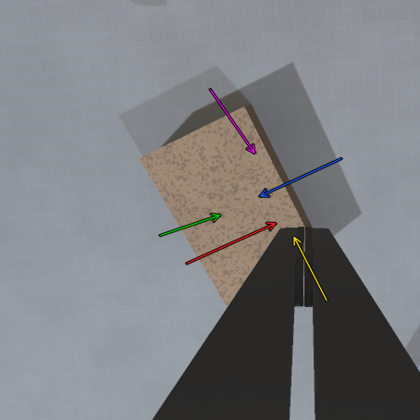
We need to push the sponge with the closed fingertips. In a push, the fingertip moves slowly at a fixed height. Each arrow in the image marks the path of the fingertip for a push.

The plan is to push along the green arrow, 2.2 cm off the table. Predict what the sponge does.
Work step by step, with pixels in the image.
The push goes from [160, 235] to [219, 215].
In the image, it goes mostly right.
The center of mass is at [238, 206].
The push's line passes through the center of mass.
Pushing right, through the center of mass, slides it with almost no turn.
Answer: It slides along with almost no turn.
